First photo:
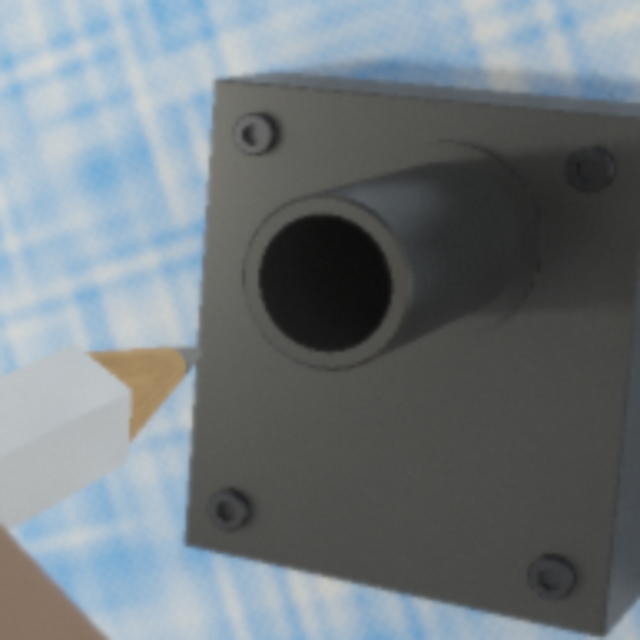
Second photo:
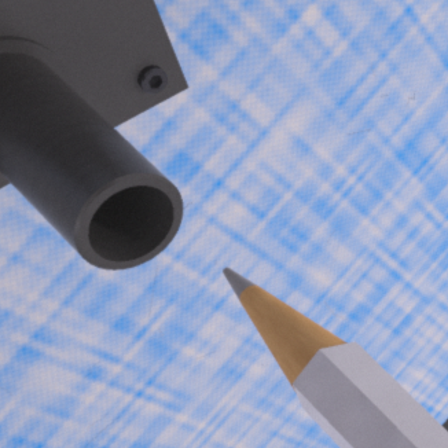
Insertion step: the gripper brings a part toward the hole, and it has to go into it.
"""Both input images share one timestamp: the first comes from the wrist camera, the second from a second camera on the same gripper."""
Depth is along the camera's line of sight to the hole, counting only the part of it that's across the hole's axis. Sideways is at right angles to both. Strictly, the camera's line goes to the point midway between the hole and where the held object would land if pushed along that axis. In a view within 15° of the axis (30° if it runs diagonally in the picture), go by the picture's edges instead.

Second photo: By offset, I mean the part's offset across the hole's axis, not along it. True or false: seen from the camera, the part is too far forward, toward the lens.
True
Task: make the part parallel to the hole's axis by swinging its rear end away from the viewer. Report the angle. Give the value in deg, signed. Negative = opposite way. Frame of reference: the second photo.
2
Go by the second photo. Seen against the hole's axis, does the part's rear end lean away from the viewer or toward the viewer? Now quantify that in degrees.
Toward, 2°
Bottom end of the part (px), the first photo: x=195, y=352
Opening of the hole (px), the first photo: x=324, y=283
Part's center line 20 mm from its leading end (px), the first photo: x=90, y=405
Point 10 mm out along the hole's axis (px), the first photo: x=281, y=298
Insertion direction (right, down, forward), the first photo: [0.53, -0.10, 0.84]
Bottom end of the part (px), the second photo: x=226, y=270
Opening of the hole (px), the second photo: x=132, y=224
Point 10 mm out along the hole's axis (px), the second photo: x=172, y=264
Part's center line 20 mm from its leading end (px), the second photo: x=314, y=359
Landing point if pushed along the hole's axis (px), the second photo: x=145, y=192
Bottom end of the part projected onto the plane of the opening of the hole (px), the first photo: x=284, y=317
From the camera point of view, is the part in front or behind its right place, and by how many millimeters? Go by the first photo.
Behind, 4.8 mm
